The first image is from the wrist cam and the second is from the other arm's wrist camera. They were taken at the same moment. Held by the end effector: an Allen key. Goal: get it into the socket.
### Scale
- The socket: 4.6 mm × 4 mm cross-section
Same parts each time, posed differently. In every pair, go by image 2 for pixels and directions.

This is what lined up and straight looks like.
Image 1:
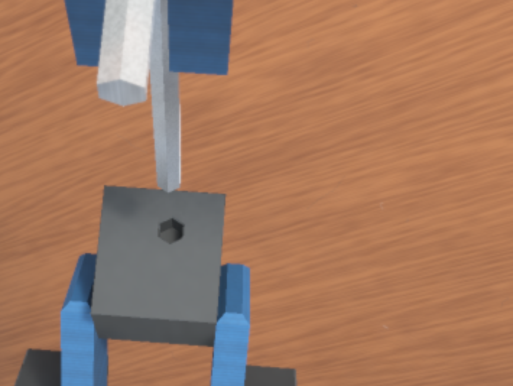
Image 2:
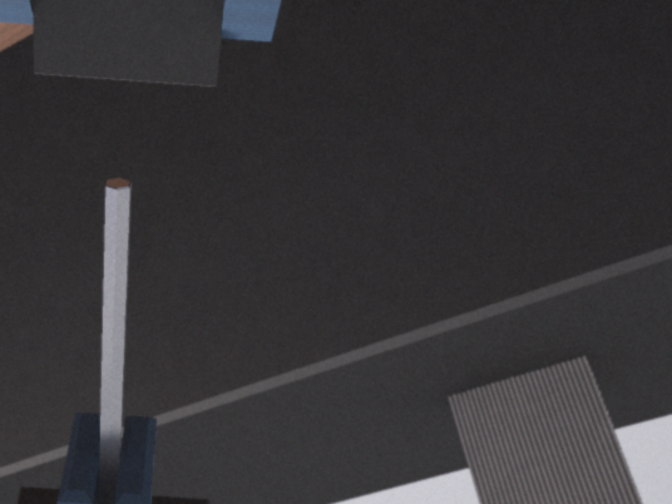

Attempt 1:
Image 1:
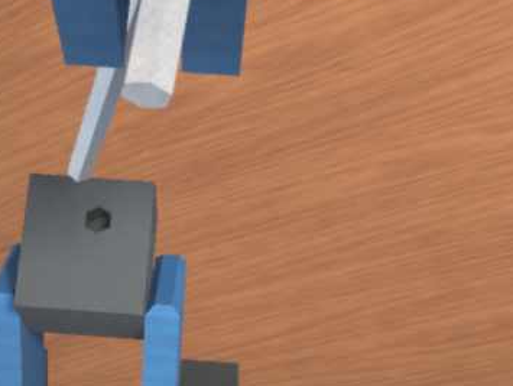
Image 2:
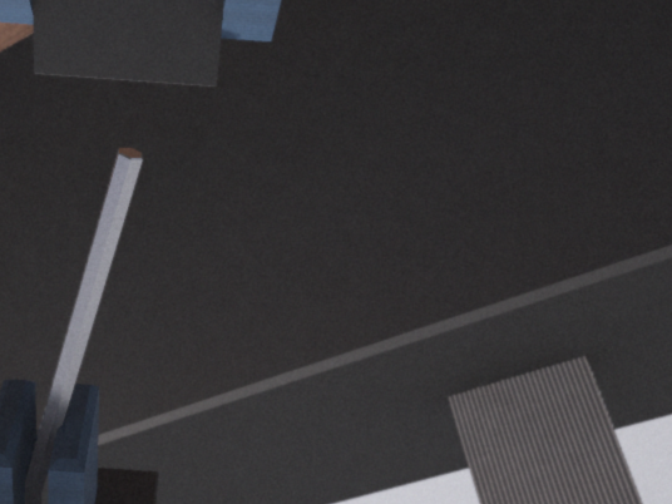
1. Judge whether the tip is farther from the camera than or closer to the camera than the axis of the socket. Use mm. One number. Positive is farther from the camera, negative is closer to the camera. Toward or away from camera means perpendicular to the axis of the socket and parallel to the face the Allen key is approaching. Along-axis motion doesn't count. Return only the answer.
1.1
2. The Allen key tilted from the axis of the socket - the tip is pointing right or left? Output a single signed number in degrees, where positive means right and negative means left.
13
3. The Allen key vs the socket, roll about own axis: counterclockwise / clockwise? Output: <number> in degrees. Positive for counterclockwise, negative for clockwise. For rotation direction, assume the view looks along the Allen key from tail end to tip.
-5
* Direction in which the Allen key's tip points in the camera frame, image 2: [0.29, -0.82, -0.49]

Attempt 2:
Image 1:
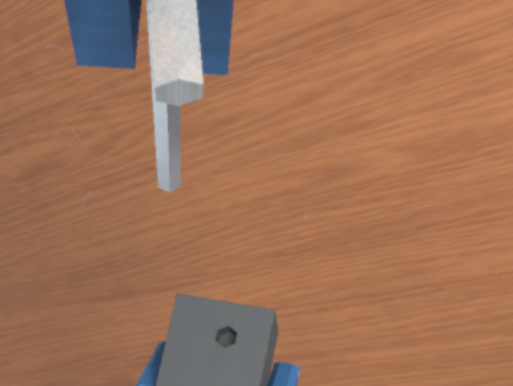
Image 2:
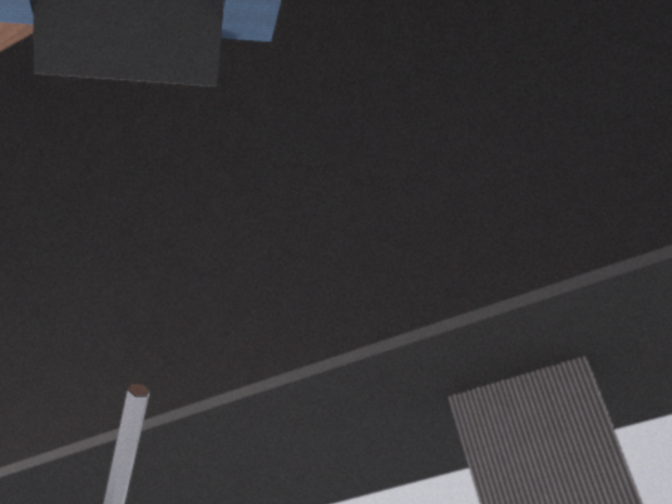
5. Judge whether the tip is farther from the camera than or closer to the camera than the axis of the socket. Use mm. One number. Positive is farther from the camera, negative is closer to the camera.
5.5
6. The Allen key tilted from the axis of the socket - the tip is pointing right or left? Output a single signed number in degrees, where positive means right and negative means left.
7
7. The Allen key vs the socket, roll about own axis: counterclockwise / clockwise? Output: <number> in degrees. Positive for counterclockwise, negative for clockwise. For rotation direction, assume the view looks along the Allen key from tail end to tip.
16
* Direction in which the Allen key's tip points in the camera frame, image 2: [0.19, -0.84, -0.51]

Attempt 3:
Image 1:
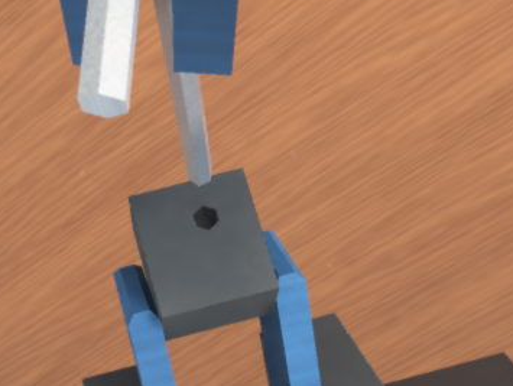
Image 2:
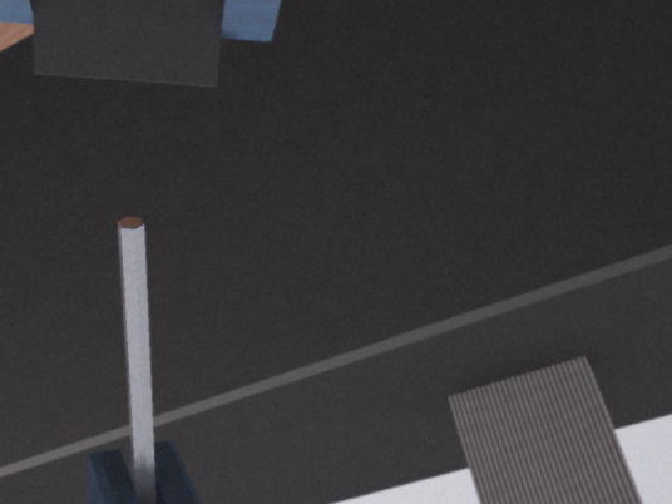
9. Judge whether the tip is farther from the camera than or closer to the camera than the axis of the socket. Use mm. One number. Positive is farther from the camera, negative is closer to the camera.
-2.8
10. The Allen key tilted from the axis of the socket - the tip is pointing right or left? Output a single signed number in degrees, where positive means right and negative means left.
-5
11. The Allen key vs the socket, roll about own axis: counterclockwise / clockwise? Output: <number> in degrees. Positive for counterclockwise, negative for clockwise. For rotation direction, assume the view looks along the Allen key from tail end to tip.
-20
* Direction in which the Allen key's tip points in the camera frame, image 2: [-0.02, -0.86, -0.50]

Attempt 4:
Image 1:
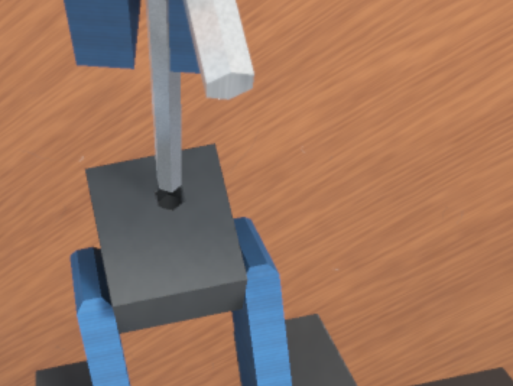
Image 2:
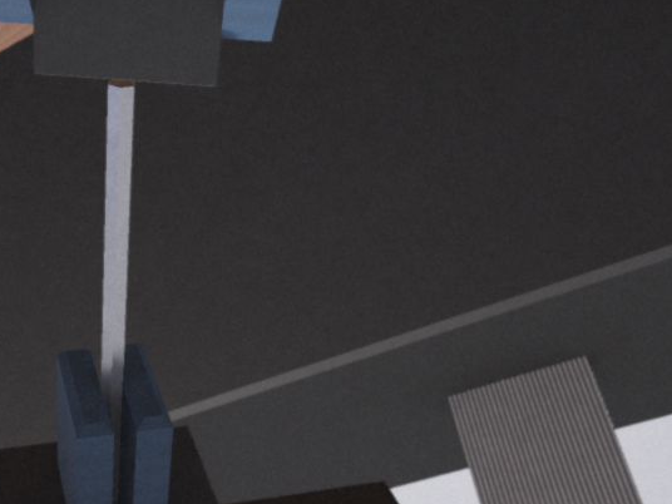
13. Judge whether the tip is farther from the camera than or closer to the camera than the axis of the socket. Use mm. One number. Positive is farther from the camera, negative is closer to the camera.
0.1
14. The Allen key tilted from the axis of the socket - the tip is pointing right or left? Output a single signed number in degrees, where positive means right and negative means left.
0
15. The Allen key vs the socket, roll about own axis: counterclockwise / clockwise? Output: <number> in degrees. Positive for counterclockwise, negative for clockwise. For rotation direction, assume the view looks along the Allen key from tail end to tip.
0
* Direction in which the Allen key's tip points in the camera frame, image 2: [0.06, -0.86, -0.51]

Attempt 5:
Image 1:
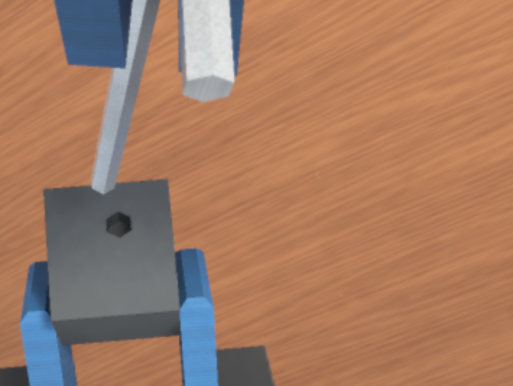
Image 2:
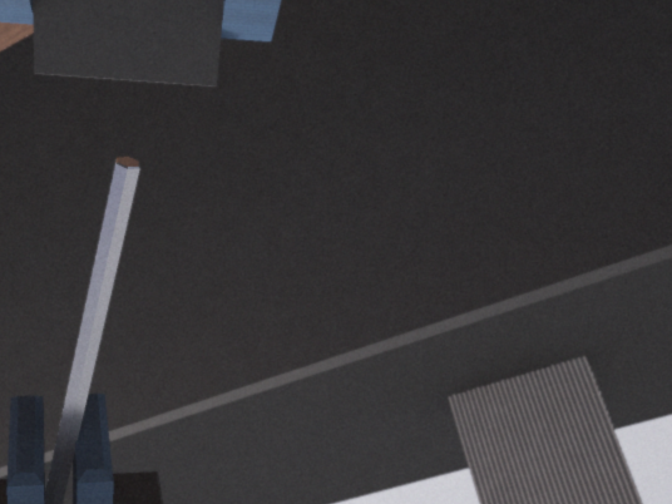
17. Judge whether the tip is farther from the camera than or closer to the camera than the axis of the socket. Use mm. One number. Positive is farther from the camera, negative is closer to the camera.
-0.1
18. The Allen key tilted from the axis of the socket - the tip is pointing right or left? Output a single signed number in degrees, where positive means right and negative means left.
10
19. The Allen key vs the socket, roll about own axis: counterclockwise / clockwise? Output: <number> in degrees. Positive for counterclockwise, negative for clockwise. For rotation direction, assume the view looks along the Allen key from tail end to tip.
-2
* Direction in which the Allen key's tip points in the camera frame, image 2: [0.23, -0.84, -0.50]
